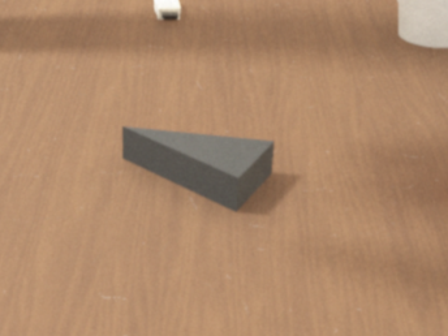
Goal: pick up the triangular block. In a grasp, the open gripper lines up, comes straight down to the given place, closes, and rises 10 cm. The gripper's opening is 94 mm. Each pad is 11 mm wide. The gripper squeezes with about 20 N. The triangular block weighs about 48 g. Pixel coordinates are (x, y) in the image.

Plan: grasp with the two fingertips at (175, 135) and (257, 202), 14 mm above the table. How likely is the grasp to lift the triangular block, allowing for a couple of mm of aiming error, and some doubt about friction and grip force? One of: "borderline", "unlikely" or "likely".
likely
